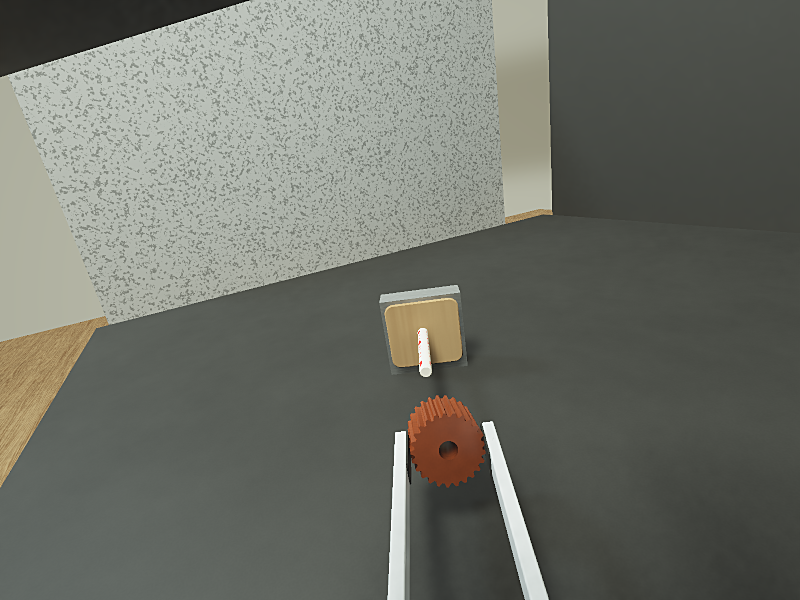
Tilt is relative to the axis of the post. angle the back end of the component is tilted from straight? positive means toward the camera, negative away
+14.7°
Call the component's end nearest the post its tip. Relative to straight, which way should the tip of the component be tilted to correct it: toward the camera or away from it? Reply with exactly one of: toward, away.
toward
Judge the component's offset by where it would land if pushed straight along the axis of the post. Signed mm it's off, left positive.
-4.2 mm
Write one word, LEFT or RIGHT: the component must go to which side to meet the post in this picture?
LEFT
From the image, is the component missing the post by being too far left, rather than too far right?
No
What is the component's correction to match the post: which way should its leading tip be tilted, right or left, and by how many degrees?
Right, 4.8 degrees
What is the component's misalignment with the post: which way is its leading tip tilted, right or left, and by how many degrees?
Left, 4.8 degrees
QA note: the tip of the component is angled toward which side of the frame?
Left
